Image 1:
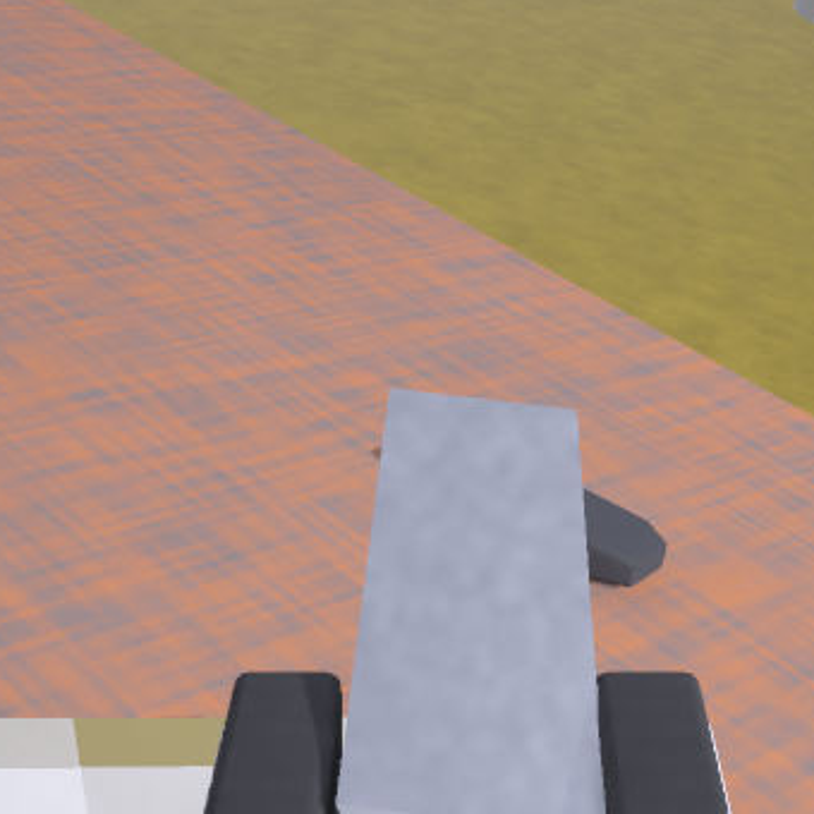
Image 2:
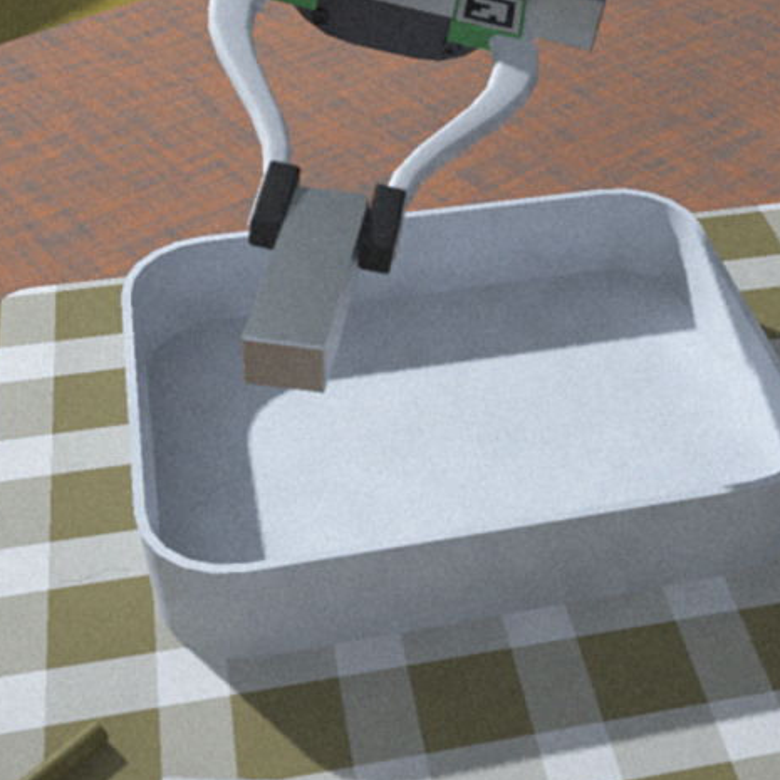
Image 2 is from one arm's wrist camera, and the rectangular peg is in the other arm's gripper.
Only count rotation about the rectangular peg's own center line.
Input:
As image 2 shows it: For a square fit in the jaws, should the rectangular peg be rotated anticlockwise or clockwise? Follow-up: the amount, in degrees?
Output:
clockwise, 7°
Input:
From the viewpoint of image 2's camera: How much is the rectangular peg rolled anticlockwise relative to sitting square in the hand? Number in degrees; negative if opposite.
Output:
7
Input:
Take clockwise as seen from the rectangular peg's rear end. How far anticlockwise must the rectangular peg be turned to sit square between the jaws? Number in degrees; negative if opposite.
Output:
7
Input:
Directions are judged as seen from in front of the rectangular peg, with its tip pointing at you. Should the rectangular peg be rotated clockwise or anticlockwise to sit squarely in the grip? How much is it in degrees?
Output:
clockwise, 7°
